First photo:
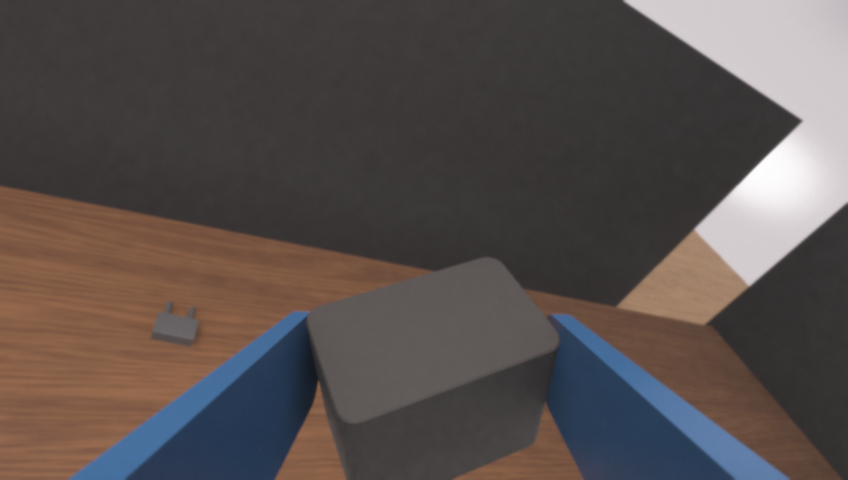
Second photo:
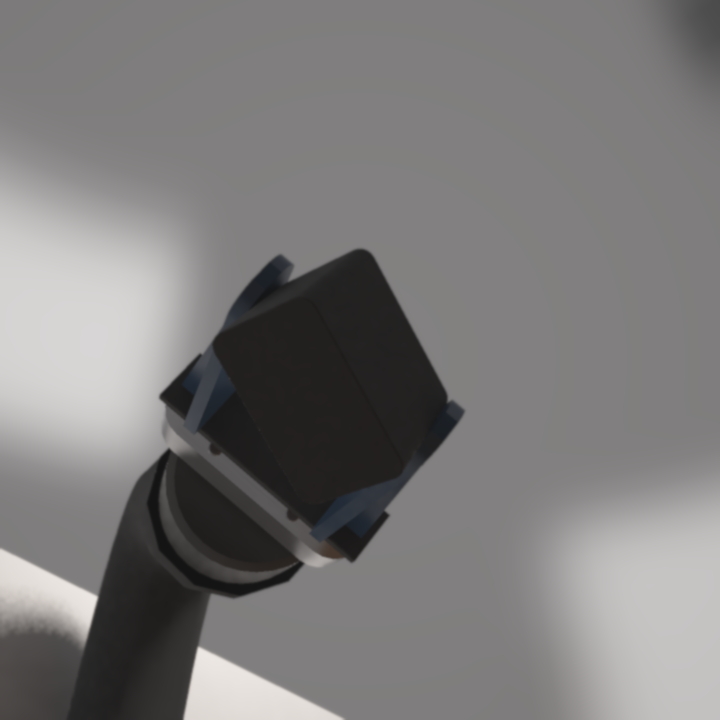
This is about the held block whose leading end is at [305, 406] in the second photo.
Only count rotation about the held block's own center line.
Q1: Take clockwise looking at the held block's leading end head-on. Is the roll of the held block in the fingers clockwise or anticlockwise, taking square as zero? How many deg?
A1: 24° clockwise

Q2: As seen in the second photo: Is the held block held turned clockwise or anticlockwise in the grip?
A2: Clockwise
